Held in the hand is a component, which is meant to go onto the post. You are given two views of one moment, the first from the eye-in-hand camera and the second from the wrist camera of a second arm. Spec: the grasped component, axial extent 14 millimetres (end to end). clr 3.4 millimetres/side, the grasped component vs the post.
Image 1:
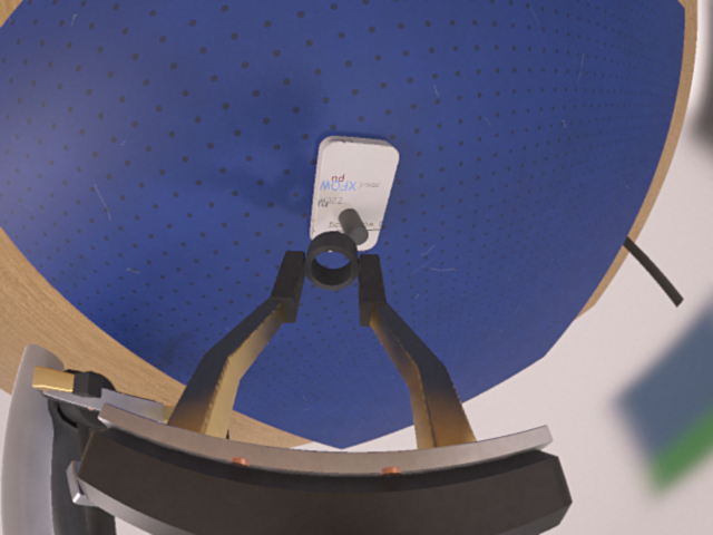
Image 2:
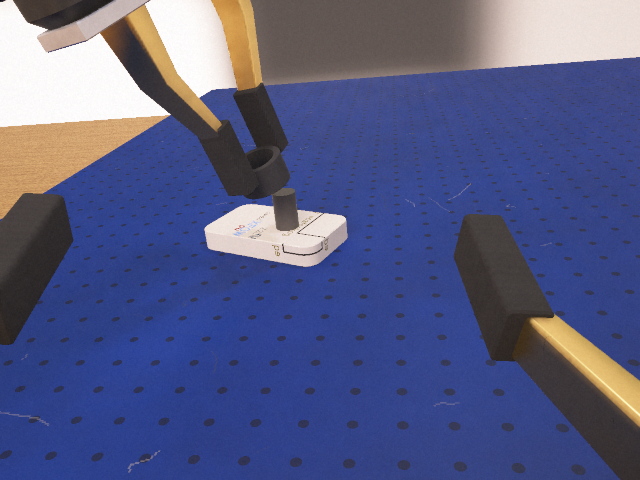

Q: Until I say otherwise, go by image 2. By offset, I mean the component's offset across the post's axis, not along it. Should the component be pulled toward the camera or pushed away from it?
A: pushed

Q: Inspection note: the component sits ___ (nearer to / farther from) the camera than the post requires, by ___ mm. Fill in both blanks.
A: Nearer to, 14 mm

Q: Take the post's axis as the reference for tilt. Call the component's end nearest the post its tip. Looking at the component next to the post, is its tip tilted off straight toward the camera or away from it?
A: Its tip is tilted off away from the camera.

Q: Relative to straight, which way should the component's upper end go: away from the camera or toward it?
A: Its upper end should go away from the camera.

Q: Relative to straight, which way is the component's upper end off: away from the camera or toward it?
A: Its upper end is off toward the camera.

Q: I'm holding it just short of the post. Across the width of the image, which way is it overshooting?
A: To the left.

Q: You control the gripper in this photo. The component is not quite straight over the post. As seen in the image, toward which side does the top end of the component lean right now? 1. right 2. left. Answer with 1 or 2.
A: 2

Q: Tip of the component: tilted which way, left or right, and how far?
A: 16° to the right

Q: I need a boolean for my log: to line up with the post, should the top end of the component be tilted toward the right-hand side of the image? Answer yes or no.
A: yes
